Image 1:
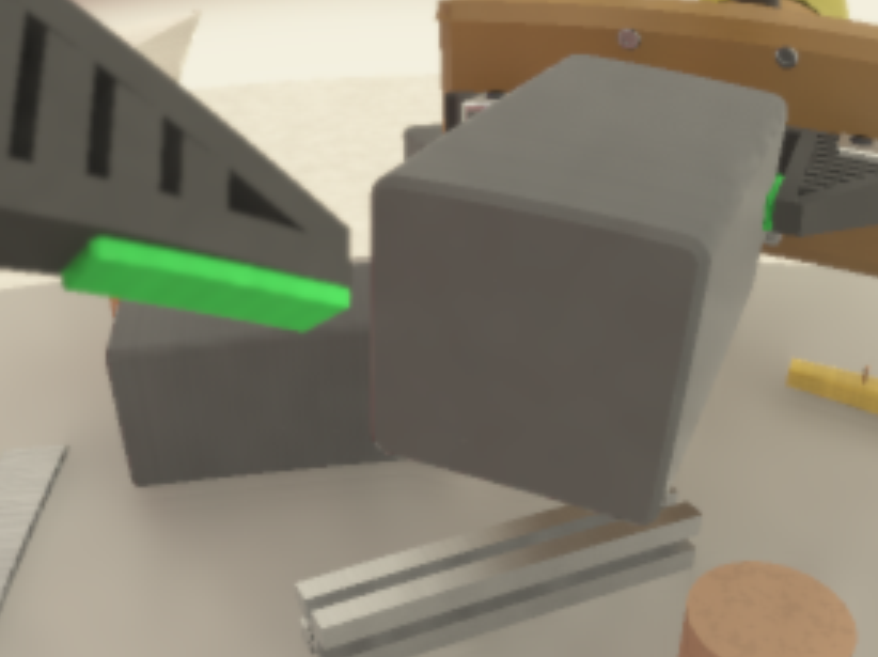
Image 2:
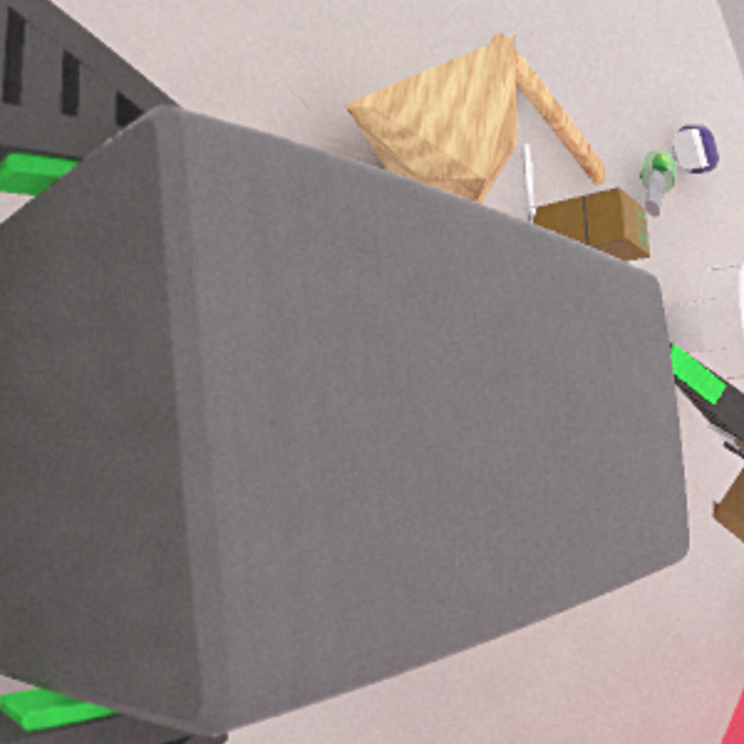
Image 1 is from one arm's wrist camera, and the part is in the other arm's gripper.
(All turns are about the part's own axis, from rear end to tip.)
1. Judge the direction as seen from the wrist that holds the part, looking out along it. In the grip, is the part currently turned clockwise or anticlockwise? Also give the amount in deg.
6° anticlockwise

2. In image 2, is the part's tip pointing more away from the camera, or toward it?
Away
